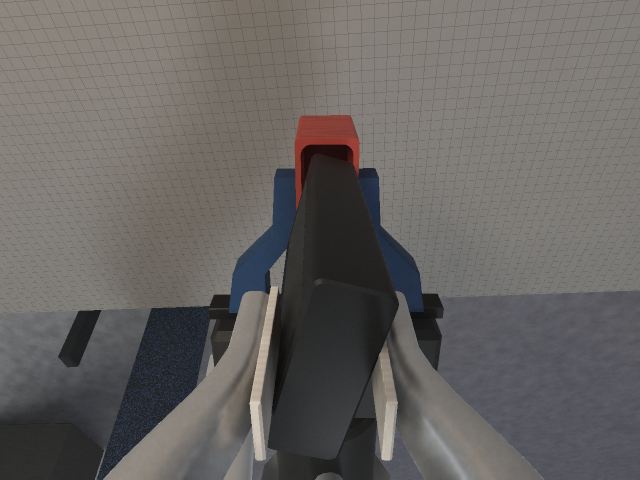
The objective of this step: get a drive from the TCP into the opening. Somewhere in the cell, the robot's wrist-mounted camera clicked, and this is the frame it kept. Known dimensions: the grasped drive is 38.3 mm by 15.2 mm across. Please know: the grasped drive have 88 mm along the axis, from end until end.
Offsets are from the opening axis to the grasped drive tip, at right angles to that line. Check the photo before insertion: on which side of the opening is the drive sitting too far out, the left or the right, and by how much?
The left, 2.7 mm
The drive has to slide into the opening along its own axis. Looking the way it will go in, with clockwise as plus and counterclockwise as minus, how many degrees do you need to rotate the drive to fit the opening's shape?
-16°
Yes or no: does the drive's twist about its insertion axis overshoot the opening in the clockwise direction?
Yes
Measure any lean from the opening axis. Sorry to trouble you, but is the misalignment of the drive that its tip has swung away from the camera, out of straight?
Yes
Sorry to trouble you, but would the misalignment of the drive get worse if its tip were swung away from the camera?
Yes
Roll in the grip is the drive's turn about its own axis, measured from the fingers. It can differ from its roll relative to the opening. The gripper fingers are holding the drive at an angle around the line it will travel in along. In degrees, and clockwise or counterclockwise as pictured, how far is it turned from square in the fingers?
16 degrees, clockwise
